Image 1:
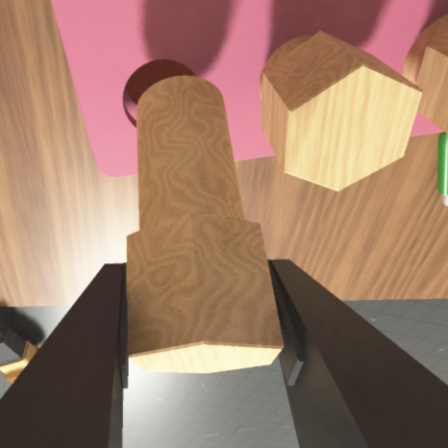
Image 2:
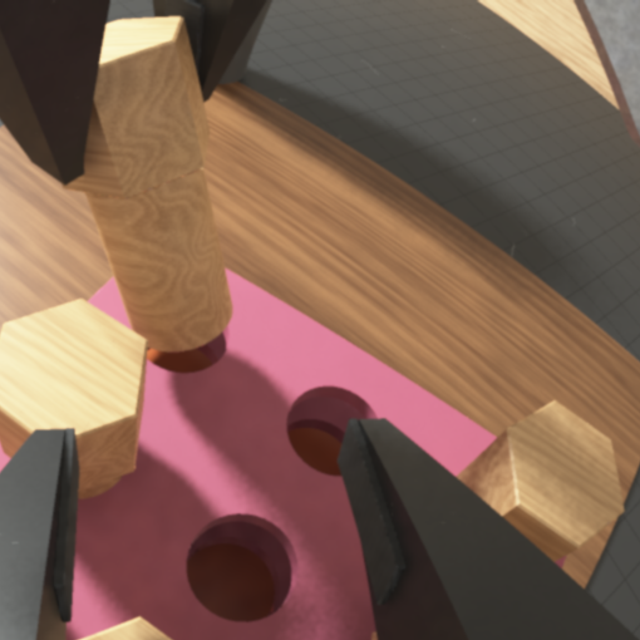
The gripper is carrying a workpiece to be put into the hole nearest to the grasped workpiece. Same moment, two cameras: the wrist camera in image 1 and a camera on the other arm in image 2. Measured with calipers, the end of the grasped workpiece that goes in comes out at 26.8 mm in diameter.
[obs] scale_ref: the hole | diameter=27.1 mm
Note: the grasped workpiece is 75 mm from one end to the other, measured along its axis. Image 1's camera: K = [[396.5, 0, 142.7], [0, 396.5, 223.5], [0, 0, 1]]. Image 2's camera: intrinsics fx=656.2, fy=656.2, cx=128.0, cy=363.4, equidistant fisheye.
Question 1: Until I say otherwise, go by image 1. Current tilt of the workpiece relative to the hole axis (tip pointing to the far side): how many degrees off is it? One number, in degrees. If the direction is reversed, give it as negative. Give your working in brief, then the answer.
Tip at [179, 106]
50 mm back along its center line: [194, 254]
If it were straight, that would be at [197, 203]
The difference has a component of 59.4 px to the far side
At about 3.28 px/mm, that's 59.4 / 3.28 = 18.1 mm
Its back end leans asin(18.1 / 50) = 21° that way, so its tip points to the near side
So: -21
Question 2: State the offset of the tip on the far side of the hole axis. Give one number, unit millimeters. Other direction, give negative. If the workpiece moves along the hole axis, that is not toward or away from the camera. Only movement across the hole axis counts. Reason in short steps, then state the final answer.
Image 1: tip at [179, 106], hole at [162, 100]
Image 2: tip at [183, 321], hole at [181, 332]
Let g be the gap along the axis, d the offset away from image 1's camera, and s the offset to the right in image 1
s ≈ 5.1 mm
In image 1 it looks 2.4 mm out along the axis: 0.38 g + 0.92 d - 0.04 s = 2.4
In image 2 it looks 2.8 mm out along the axis: 0.58 g + 0.37 d - 0.73 s = 2.8
Solving: g = 12.8 mm, d = -2.5 mm
So: -2.5
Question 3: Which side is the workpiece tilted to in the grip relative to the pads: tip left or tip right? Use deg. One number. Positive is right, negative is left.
-1
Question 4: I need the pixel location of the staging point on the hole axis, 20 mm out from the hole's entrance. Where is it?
[165, 127]
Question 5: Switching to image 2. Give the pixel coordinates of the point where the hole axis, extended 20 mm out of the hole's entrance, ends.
[188, 287]
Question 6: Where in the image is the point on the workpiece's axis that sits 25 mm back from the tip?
[161, 242]
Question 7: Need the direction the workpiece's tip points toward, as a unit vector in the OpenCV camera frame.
[0.25, 0.71, 0.66]
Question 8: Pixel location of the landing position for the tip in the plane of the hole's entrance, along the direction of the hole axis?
[179, 348]
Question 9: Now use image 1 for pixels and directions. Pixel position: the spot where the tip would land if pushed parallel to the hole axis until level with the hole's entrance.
[176, 90]
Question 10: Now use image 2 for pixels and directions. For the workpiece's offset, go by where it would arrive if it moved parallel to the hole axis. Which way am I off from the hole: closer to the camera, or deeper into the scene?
Closer to the camera.
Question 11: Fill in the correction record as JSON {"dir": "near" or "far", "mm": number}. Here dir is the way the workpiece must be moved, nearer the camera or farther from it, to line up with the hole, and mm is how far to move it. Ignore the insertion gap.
{"dir": "far", "mm": 5.7}
